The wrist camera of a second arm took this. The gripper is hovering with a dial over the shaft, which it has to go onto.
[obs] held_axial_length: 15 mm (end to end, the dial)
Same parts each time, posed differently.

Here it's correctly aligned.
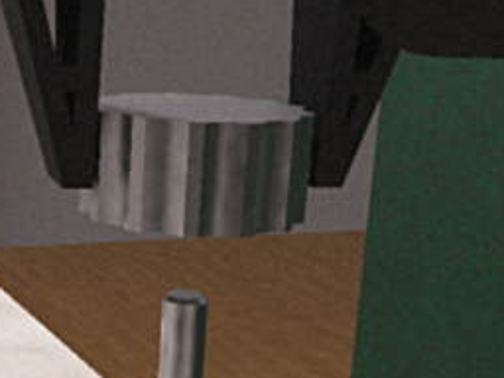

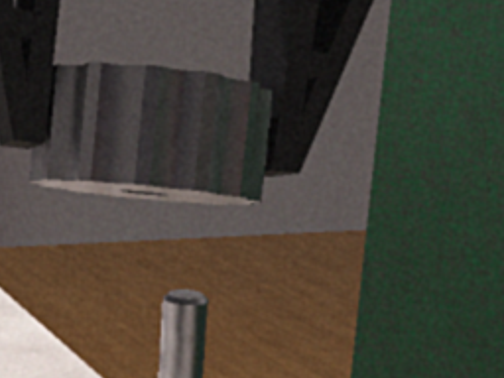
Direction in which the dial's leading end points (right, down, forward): [-0.09, 0.99, 0.09]

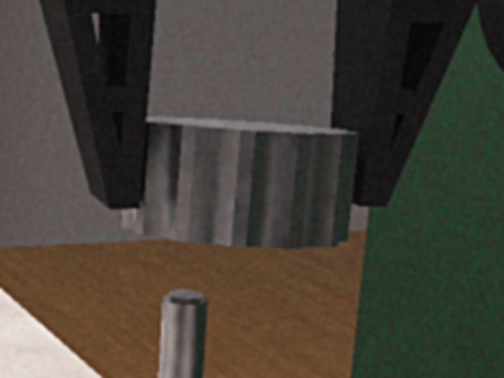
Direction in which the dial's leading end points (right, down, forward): [-0.06, 0.97, 0.23]

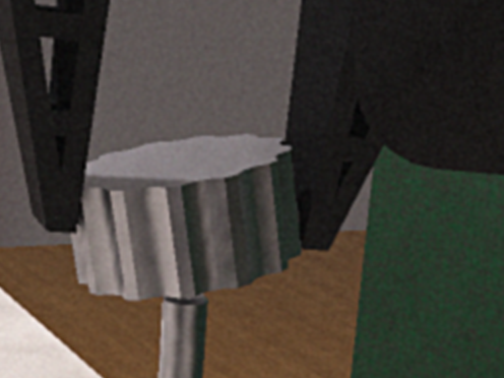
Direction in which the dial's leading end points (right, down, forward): [0.15, 0.93, 0.35]

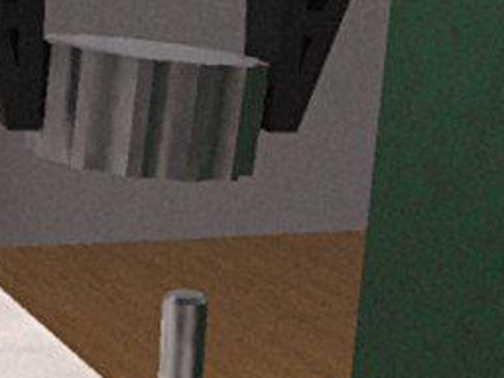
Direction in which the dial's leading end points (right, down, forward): [-0.11, 0.94, 0.32]

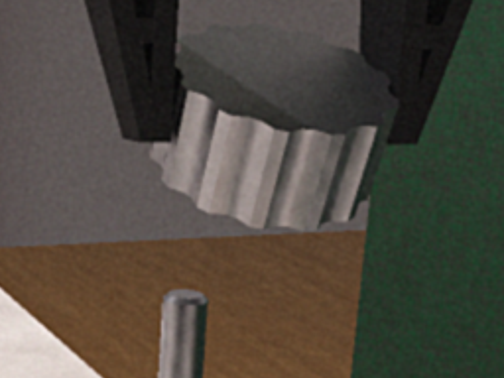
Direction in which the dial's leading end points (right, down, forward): [-0.14, 0.76, 0.64]

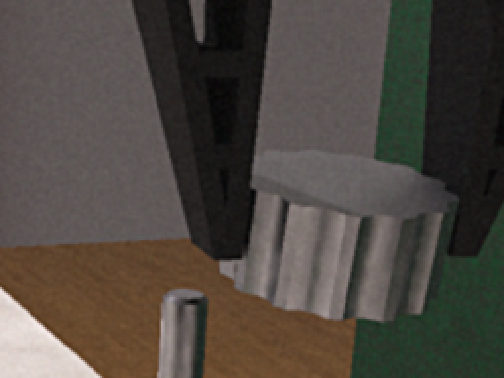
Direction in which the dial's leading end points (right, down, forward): [-0.09, 0.90, 0.43]
